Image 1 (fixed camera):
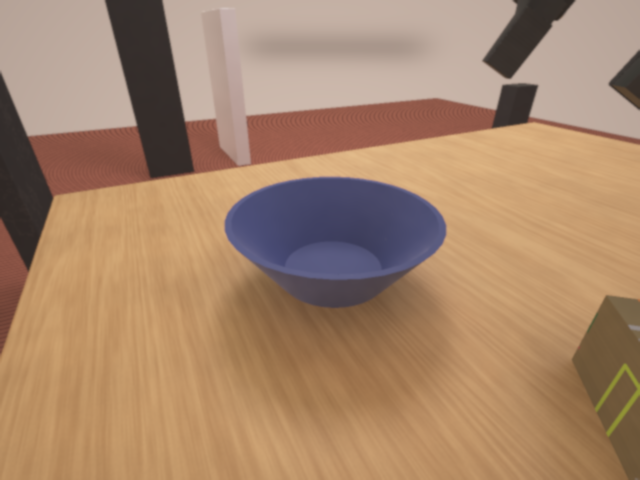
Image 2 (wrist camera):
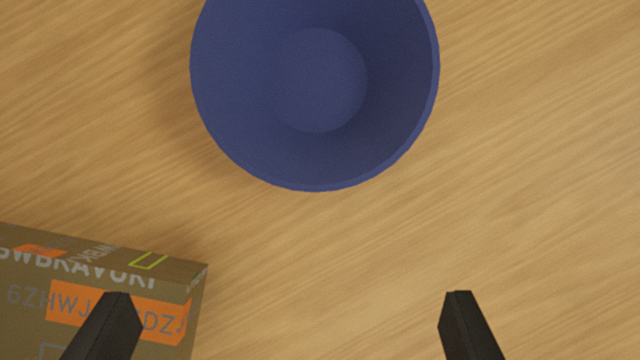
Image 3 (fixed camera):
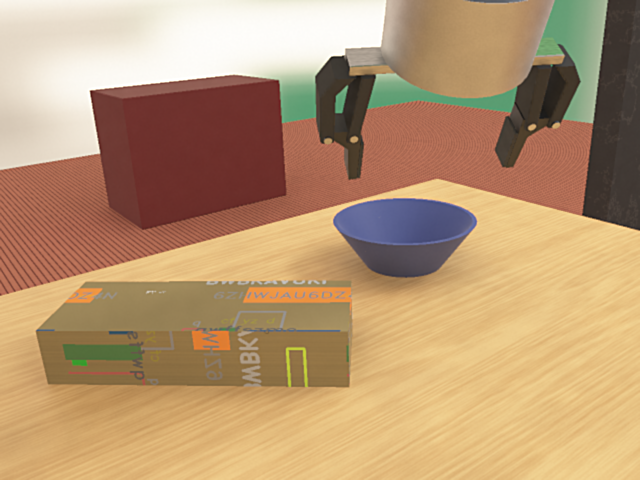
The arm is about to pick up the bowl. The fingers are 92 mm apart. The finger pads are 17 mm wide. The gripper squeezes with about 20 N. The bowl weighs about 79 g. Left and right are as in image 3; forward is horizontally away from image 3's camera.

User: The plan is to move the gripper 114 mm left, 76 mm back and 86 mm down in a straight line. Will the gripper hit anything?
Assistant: Yes
